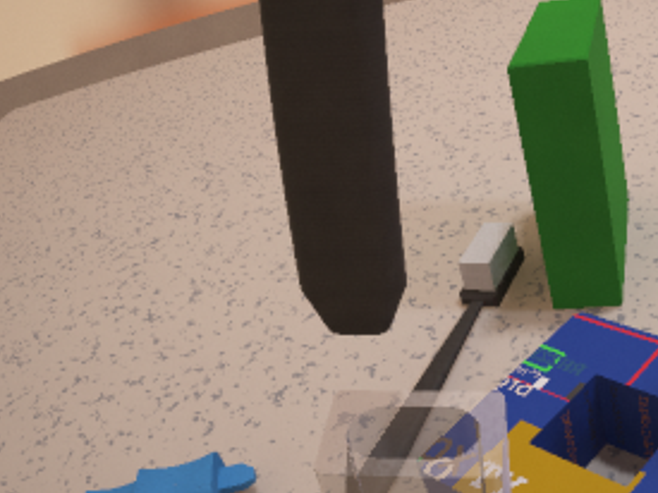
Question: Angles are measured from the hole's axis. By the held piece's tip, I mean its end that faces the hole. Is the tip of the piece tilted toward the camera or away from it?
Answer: toward
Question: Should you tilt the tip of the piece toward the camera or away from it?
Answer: away
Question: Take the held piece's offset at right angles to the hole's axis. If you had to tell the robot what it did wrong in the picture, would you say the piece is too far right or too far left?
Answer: I'd say it's too far left.
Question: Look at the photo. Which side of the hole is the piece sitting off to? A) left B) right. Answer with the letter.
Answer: A
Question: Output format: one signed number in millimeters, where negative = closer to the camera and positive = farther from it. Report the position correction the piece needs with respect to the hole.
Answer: -7
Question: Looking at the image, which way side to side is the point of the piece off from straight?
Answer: Left
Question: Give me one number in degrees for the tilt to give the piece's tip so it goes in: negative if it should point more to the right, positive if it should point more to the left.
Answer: -2°
